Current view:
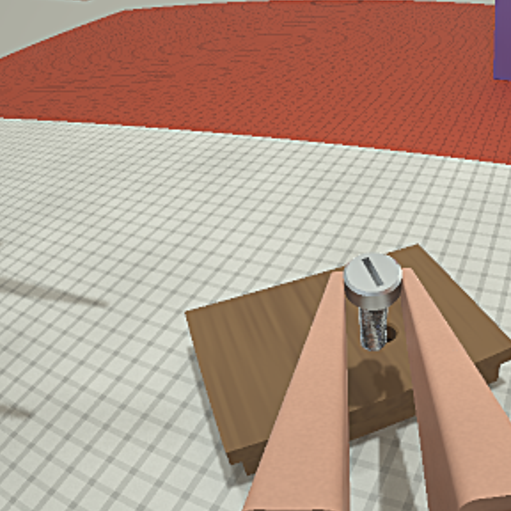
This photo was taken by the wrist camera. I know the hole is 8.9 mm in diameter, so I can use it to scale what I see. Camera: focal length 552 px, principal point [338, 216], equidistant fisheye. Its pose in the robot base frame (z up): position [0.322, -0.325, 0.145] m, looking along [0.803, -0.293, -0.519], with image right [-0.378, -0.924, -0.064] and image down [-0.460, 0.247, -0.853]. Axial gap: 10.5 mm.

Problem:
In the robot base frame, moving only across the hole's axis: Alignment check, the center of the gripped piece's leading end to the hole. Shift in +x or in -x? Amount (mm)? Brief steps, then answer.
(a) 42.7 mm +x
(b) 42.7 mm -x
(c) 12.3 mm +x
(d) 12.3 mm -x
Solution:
Move right ≈ 3.1 mm, along [-0.41, -0.91, 0.00]
Move away from the camera ≈ 14.9 mm, along [0.91, -0.41, 0.00]
x: 3.1 × -0.41 + 14.9 × 0.91 = 12.3 mm
=> c
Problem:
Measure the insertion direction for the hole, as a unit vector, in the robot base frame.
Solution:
[0.00, 0.00, -1.00]
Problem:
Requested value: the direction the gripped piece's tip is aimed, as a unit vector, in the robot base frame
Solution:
[0.18, -0.06, -0.98]
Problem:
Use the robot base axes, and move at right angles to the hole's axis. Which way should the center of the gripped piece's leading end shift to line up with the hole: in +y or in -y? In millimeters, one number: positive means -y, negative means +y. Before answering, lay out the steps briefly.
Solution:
Move right ≈ 3.1 mm, along [-0.41, -0.91, 0.00]
Move away from the camera ≈ 14.9 mm, along [0.91, -0.41, 0.00]
y: 3.1 × -0.91 + 14.9 × -0.41 = -8.9 mm
=> 8.9
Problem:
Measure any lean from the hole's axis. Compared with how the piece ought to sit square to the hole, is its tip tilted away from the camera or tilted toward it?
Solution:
Away from the camera
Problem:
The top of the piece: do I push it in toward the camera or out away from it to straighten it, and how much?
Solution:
Out away from the camera, 11 degrees
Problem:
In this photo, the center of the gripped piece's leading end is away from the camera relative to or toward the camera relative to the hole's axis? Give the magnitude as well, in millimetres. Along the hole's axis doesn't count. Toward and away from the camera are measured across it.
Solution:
Toward, 14.9 mm
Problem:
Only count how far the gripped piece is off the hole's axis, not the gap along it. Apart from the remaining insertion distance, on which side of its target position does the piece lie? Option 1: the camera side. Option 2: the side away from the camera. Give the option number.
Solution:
1
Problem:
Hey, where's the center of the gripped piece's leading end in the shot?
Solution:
[373, 341]
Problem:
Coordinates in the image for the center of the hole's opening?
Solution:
[383, 332]
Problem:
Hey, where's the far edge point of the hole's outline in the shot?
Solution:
[382, 323]
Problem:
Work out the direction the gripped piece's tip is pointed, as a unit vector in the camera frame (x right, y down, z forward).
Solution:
[0.05, 0.74, 0.67]
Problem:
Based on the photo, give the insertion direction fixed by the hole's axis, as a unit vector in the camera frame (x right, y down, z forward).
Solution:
[0.06, 0.85, 0.52]
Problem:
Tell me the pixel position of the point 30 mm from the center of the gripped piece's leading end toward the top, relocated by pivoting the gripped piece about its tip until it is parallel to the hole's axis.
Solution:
[370, 260]
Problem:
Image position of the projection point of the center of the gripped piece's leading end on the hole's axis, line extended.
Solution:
[382, 308]
